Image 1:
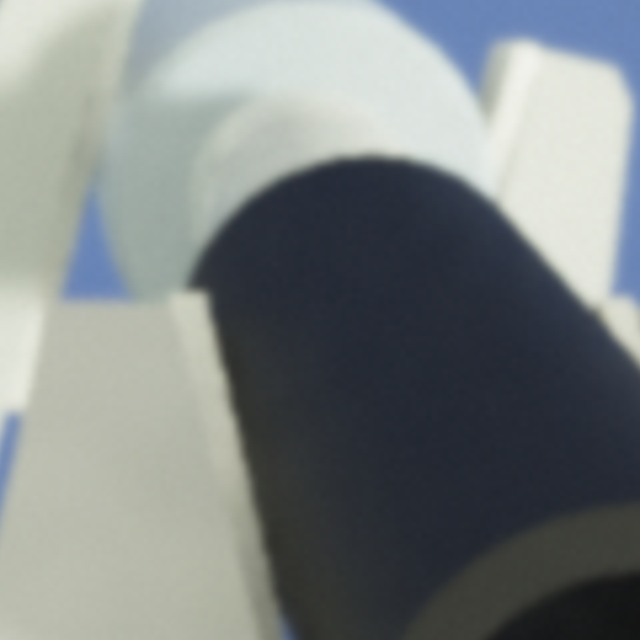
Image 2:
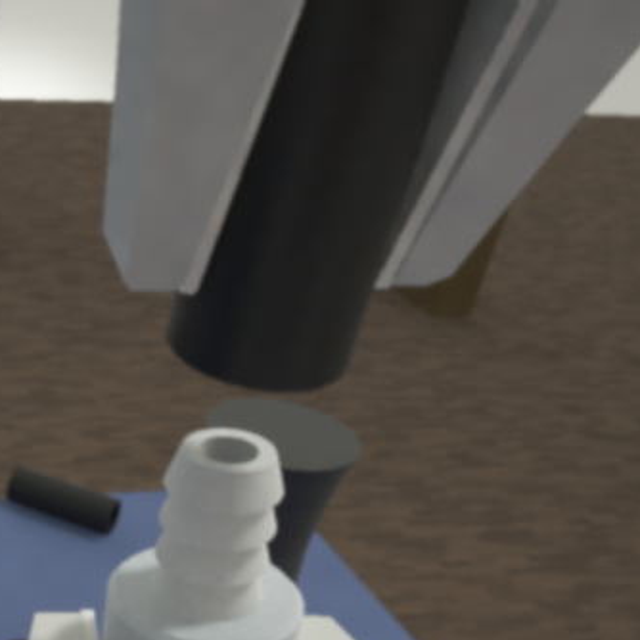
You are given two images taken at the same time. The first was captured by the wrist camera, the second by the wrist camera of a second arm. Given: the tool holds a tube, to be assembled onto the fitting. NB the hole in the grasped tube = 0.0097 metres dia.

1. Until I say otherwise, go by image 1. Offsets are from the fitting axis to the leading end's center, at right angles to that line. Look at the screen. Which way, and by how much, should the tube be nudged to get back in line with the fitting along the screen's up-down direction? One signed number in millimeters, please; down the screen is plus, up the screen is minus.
-1 mm
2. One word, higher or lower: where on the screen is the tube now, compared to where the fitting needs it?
lower
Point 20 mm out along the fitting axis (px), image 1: [404, 356]
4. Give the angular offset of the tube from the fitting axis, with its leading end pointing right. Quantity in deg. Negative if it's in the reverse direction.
-3.4
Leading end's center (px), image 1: [359, 331]
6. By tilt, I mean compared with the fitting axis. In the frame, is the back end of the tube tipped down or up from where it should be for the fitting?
down
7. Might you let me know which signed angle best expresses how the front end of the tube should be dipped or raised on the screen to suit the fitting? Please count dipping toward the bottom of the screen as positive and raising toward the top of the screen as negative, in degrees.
+4.8°
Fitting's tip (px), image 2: [229, 449]
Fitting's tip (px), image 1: [334, 251]
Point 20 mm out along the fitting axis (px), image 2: [274, 178]
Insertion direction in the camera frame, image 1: [0.06, -0.25, 0.97]
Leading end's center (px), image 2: [255, 350]
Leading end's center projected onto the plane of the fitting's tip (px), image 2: [236, 458]
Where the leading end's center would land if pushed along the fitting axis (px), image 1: [333, 287]
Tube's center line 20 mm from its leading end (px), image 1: [475, 513]
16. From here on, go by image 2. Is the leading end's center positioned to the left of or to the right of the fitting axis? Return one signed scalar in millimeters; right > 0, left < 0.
1
